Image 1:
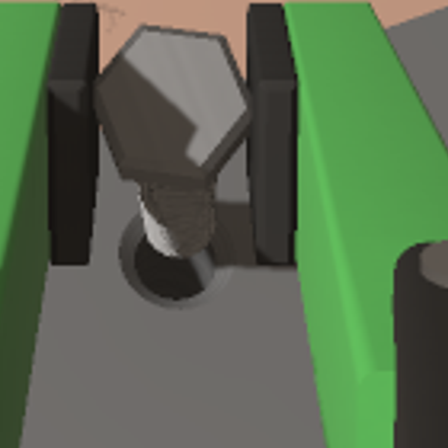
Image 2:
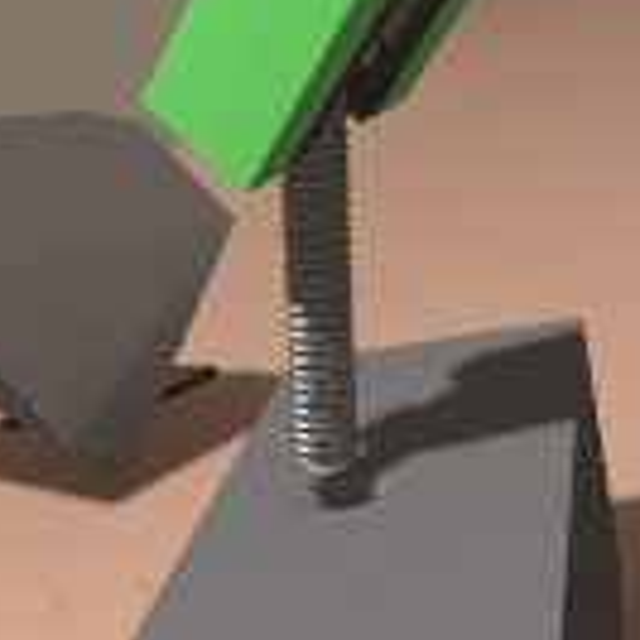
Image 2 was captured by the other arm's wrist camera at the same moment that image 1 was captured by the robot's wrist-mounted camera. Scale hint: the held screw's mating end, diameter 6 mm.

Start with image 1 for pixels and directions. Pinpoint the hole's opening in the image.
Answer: [177, 254]

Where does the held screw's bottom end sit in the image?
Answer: [180, 223]

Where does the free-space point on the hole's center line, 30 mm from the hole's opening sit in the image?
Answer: [216, 82]

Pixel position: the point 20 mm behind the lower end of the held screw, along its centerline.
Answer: [176, 171]

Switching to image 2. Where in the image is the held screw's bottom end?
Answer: [325, 461]

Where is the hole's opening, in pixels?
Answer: [345, 492]

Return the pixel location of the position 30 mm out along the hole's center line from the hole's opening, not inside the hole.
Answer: [281, 162]

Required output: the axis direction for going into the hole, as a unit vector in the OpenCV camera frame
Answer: [0.19, 0.94, 0.29]

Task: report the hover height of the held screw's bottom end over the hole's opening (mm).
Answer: 2.9 mm

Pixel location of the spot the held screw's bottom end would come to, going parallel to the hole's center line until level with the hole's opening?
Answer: [331, 492]

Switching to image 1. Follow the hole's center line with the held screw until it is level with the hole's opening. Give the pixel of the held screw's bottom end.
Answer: [176, 238]

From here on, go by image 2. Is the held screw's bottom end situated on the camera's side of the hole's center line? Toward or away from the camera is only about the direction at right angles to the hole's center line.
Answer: no

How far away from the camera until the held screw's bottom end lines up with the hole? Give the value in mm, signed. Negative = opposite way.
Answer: -0.8

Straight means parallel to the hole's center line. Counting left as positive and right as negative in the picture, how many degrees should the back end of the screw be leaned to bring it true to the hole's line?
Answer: 8°

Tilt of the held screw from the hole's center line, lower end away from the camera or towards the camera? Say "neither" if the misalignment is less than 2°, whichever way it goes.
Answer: away

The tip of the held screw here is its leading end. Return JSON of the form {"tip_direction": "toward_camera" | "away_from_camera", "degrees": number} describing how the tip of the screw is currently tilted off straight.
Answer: {"tip_direction": "away_from_camera", "degrees": 13}

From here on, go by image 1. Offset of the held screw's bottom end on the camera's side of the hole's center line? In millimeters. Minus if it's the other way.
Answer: -1.4

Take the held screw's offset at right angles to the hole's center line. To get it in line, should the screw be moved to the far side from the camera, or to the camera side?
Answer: To the camera side, 1.4 mm.
